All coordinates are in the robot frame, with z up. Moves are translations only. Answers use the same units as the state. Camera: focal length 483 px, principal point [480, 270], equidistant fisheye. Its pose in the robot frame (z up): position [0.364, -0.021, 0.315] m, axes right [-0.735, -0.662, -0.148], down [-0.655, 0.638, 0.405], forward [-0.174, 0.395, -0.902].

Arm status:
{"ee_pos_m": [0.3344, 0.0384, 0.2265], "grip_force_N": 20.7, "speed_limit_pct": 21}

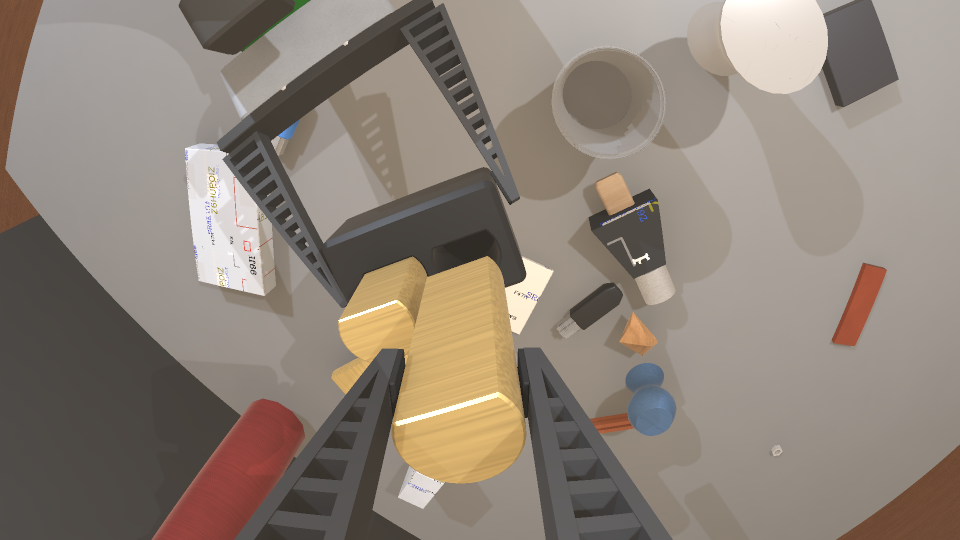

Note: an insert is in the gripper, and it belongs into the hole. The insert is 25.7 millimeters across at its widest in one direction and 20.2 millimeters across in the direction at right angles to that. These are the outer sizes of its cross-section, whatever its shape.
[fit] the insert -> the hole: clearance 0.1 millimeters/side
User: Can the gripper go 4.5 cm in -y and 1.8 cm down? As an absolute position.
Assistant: [0.3344, -0.0066, 0.2085]
